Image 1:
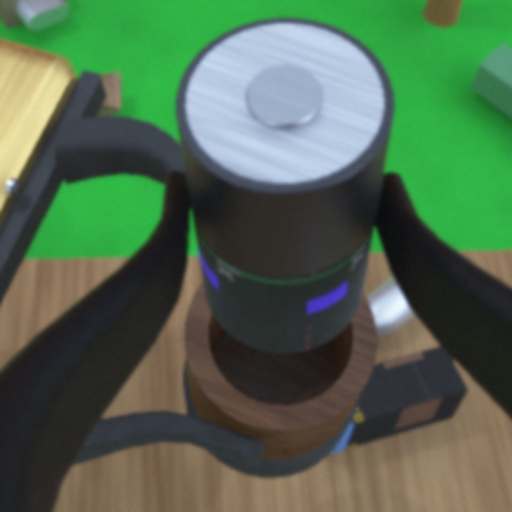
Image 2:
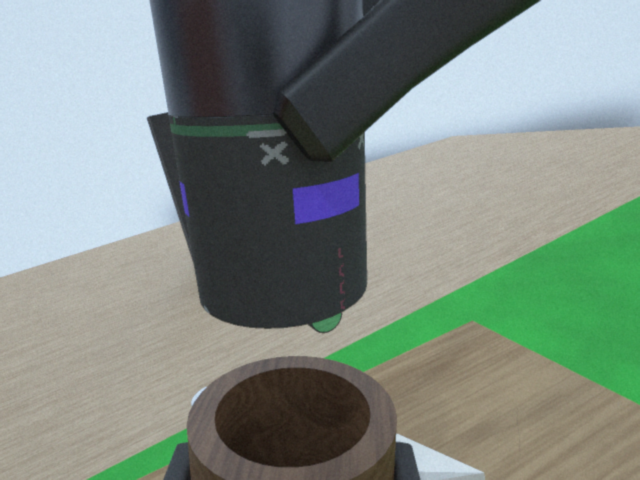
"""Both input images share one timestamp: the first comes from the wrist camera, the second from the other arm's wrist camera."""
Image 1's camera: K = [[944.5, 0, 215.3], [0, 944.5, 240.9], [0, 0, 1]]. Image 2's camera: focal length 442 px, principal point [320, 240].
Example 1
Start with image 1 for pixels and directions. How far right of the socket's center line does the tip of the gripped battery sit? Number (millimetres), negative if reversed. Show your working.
Tip at [283, 279], socket at [280, 334]
Gap along the axis ≈ 30.0 mm
Pushed straight in, it lands at [274, 325]
Its miss has a component of 7.3 px left
Scale that way ≈ 4.26 px/mm
Offset = 7.3 / 4.26 = 1.7 mm
Answer: -1.7
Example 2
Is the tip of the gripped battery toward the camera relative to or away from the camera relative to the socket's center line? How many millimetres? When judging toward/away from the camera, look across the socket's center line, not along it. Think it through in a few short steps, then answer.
Image 1: tip at [283, 279], socket at [280, 334]
Image 2: tip at [284, 285], socket at [293, 409]
Let g be the gap along the axis, d the offset away from image 1's camera, and s the offset to the right in image 1
s ≈ -1.7 mm
In image 1 it looks 11.1 mm out along the axis: 0.32 g + 0.95 d + 0.01 s = 11.1
In image 2 it looks 23.1 mm out along the axis: 0.81 g - 0.06 d + 0.59 s = 23.1
Solving: g = 29.9 mm, d = 1.6 mm
Answer: away, 1.6 mm
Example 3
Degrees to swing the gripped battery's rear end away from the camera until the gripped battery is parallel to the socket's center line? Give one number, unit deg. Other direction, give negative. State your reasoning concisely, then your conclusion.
Tip at [283, 279]
50 mm back along its center line: [284, 141]
If it were straight, that would be at [304, 165]
The difference has a component of 20.8 px away from the camera
At about 5.5 px/mm, that's 20.8 / 5.5 = 3.8 mm
Its rear end leans asin(3.8 / 50) = 4° that way, so its tip points toward the camera
Answer: -4
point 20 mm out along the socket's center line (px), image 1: [286, 305]
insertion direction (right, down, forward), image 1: [0.00, 0.40, 0.92]
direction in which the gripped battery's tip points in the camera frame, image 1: [0.06, 0.48, 0.88]
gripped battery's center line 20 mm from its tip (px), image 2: [275, 187]
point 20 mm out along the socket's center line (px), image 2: [292, 326]
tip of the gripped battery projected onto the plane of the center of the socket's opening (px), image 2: [286, 414]
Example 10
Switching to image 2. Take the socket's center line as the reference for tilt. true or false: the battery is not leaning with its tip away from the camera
false
